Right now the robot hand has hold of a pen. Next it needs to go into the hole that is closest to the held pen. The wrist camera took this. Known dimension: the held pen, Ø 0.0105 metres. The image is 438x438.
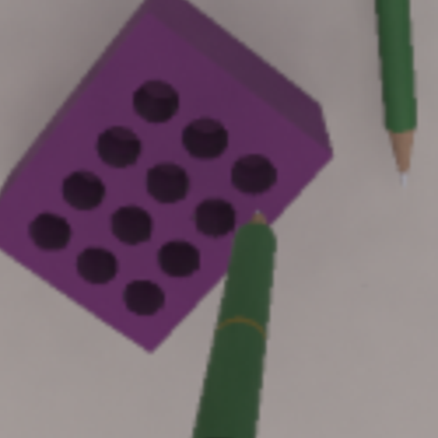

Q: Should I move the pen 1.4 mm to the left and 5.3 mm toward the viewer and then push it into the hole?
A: No. Swing the pen's tail end 4° to the right and 4° away from the viewer, pivoting on its leading end. Then make that move, and guide it straight in.
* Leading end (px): [259, 211]
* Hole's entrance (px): [253, 175]
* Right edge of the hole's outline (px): [275, 174]
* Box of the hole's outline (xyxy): [230, 154, 275, 195]
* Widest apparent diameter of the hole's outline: 45 px
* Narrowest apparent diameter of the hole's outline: 41 px
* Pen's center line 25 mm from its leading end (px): [254, 248]
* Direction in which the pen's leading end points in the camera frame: [0.12, -0.26, 0.96]
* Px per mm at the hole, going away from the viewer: 3.4
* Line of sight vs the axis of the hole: 23°
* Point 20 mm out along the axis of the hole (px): [254, 205]
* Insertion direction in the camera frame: [0.04, -0.32, 0.95]
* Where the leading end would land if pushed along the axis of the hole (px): [258, 193]
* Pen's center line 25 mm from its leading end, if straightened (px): [262, 255]
